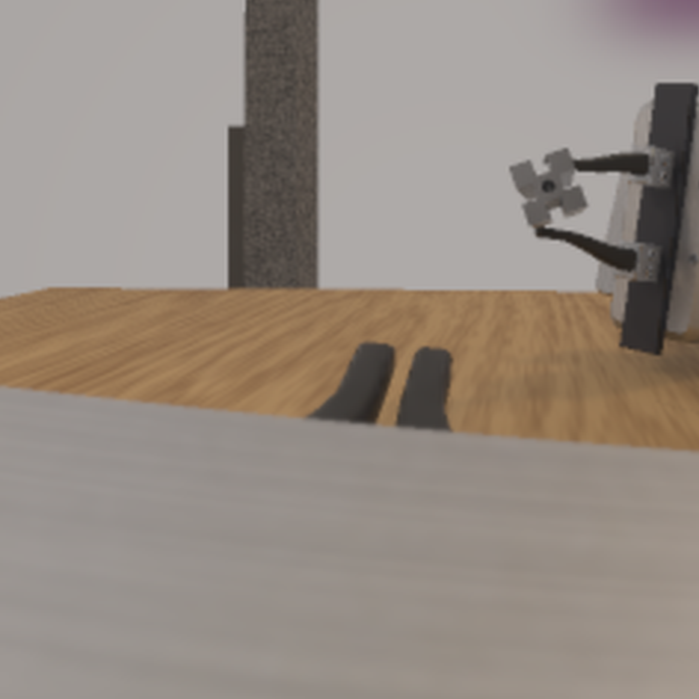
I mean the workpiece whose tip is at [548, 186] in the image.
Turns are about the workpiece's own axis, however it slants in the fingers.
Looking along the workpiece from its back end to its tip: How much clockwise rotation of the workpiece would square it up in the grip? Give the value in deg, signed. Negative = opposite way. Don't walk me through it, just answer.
-27
